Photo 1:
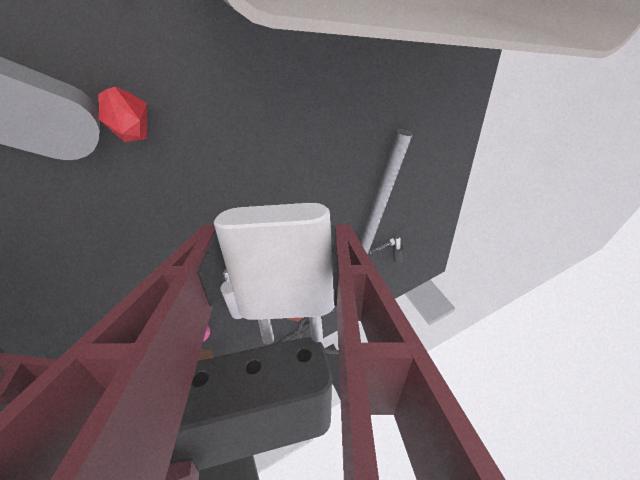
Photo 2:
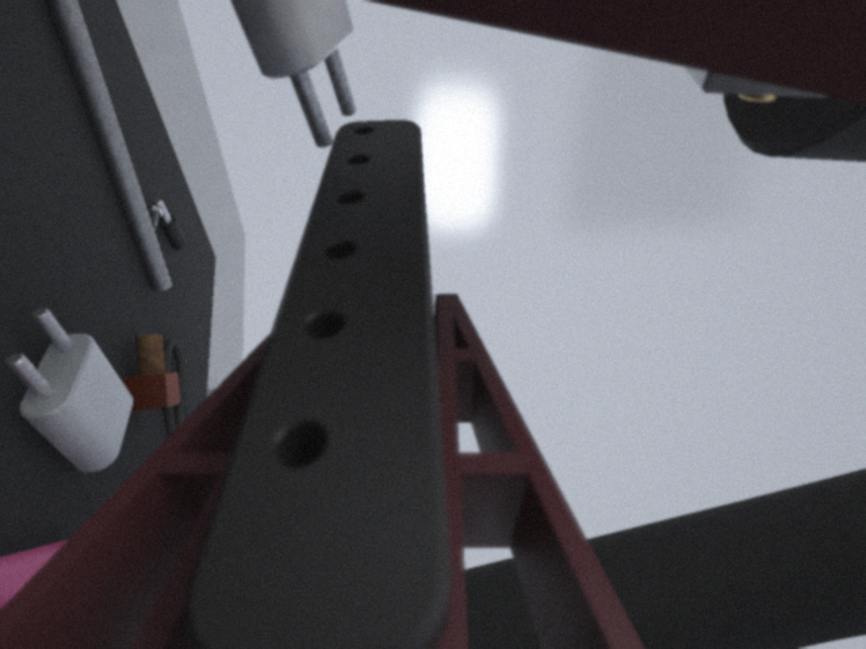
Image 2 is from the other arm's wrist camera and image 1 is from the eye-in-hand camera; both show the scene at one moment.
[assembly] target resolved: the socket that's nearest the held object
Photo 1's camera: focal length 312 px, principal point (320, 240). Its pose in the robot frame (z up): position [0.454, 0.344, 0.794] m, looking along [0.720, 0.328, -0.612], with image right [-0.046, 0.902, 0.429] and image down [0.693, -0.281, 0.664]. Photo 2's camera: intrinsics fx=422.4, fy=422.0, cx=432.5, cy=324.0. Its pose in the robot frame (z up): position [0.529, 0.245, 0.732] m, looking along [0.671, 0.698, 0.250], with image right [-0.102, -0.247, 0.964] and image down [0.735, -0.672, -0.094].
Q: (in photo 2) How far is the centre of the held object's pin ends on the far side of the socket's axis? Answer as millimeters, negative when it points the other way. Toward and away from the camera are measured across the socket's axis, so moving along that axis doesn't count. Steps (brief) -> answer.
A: Photo 2: tip at (338, 128), socket at (360, 143)
Photo 1: tip at (293, 339), socket at (278, 360)
Let g be the gap along the axis, d the offset away from photo 2's camera, and s the offset to the right in photo 2
s ≈ -5.2 mm
In photo 2 it looks 4.1 mm out along the axis: 0.94 g + 0.35 d + 0.01 s = 4.1
In photo 1 it looks 6.7 mm across the axis (right is positive): 0.99 d + 0.14 s = 6.7
Solving: g = 1.6 mm, d = 7.5 mm
=> +7.5
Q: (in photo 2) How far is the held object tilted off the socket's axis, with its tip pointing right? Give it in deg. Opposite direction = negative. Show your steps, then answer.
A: Tip at (338, 128)
20 mm back along its center line: (308, 40)
If it were straight, that would be at (322, 38)
The difference has a component of 14.6 px left
At about 4.43 px/mm, that's 14.6 / 4.43 = 3.3 mm
Its rear end leans asin(3.3 / 20) = 9° that way, so its tip points right
=> +9
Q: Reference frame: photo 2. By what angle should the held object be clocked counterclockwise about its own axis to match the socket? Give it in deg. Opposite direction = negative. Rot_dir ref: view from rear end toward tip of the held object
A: +14
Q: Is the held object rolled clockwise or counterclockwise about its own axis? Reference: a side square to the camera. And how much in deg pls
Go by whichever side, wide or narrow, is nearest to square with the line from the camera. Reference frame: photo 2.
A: Clockwise, 27 degrees
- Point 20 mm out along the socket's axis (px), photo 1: (273, 328)
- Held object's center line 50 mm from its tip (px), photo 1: (273, 226)
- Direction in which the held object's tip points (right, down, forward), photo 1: [0.07, 0.86, 0.51]
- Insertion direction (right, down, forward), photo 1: [0.01, 0.77, 0.64]
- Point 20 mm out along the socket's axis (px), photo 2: (348, 52)
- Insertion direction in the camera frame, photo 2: [0.02, 0.72, 0.70]
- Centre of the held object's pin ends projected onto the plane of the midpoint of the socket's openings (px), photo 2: (339, 135)
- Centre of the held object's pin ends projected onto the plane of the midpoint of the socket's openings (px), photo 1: (293, 342)
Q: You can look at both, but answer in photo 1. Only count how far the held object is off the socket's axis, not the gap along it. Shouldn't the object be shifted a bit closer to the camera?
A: Yes
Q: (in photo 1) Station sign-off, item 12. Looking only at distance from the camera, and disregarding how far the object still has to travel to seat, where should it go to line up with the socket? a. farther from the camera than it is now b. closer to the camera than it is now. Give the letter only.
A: b
